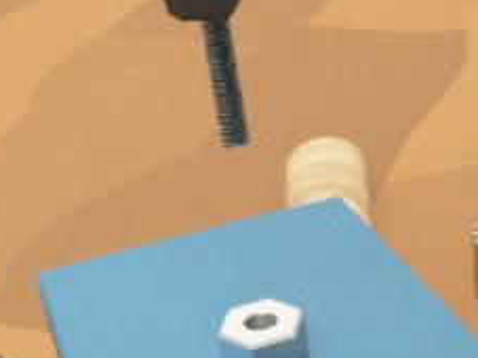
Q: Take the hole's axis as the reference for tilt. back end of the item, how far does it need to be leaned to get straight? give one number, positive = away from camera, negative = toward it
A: -4°
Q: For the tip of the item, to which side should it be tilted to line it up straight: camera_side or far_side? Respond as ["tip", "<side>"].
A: ["tip", "far_side"]
